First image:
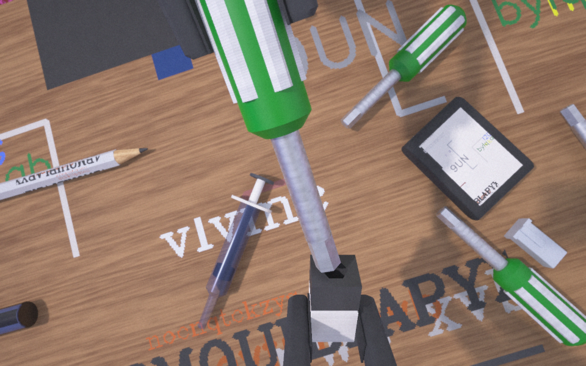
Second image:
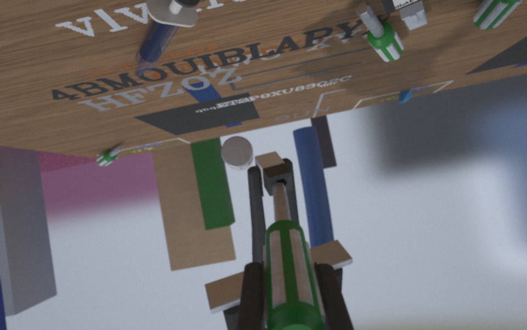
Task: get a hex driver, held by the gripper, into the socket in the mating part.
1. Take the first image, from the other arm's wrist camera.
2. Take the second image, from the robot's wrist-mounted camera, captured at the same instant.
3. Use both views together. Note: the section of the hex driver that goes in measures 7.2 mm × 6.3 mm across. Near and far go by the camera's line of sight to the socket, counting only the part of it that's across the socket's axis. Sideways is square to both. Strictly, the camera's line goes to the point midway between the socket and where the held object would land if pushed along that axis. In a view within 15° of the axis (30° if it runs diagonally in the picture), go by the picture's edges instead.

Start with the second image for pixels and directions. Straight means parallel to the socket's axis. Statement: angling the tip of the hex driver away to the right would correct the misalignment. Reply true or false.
false
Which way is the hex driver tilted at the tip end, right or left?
Right
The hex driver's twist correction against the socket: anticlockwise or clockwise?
The twist correction is anticlockwise.
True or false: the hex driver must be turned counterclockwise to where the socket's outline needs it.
True
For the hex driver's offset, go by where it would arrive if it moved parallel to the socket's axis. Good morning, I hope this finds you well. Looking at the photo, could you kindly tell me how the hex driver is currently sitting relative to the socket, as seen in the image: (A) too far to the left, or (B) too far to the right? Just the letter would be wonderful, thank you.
A
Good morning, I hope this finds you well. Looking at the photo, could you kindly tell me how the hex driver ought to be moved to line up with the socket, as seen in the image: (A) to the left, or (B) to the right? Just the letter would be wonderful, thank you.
B
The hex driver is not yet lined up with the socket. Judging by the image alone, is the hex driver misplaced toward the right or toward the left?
Toward the left
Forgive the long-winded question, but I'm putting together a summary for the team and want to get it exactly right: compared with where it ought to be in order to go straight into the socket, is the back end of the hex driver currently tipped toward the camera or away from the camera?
Toward
